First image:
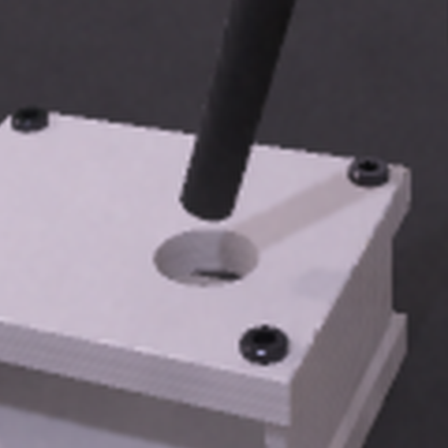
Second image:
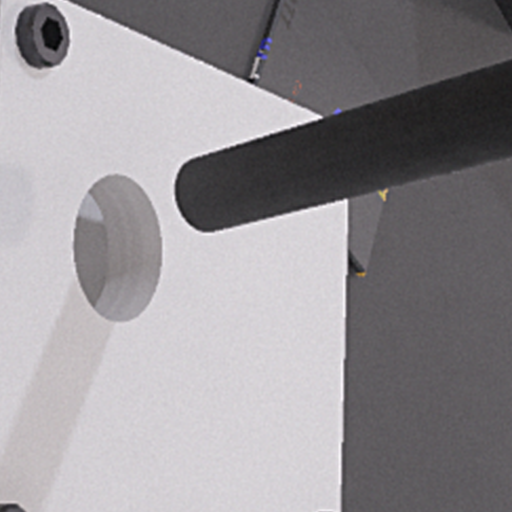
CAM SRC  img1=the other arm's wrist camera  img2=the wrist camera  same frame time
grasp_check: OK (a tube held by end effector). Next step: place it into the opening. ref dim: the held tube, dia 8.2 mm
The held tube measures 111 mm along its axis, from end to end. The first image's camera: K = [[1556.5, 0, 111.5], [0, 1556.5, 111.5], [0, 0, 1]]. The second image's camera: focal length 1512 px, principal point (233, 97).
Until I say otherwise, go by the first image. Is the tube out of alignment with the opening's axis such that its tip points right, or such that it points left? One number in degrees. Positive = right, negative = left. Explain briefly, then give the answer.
Tip at (207, 202)
30 mm back along its center line: (253, 38)
If it were straight, that would be at (197, 17)
The difference has a component of 53.8 px right
At about 7.29 px/mm, that's 53.8 / 7.29 = 7.4 mm
Its tail end leans asin(7.4 / 30) = 14° that way, so its tip points left
=> -14
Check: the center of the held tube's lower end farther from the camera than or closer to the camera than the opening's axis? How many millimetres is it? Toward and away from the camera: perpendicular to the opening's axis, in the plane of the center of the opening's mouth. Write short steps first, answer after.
The first image: tip at (207, 202), opening at (206, 256)
The second image: tip at (204, 194), opening at (119, 247)
Let g be the gap along the axis, d the offset away from the first image's camera, and s the offset to the right in the first image
s ≈ 0.5 mm
In the first image it looks 7.9 mm out along the axis: 0.84 g + 0.54 d = 7.9
In the second image it looks -5.1 mm across the axis (down is positive): 0.98 d + 0.21 s = -5.1
Solving: g = 12.8 mm, d = -5.3 mm
=> 5.3 mm closer
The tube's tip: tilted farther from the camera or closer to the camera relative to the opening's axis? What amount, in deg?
10° farther
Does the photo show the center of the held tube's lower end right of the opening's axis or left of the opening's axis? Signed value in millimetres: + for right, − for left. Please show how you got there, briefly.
Tip at (207, 202), opening at (206, 256)
Gap along the axis ≈ 12.8 mm
Pushed straight in, it lands at (210, 275)
Its miss has a component of 3.1 px right
Scale that way ≈ 6.55 px/mm
Offset = 3.1 / 6.55 = 0.5 mm
=> 0.5
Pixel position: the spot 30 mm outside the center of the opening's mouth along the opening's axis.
(197, 83)
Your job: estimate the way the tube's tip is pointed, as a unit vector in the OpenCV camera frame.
[-0.17, 0.78, 0.60]
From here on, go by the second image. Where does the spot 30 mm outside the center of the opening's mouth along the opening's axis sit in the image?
(357, 233)
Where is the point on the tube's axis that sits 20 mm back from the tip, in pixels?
(334, 158)
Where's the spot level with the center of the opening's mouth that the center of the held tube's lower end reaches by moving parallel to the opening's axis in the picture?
(108, 202)
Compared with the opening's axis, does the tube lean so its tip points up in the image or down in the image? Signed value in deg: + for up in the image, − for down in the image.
-7
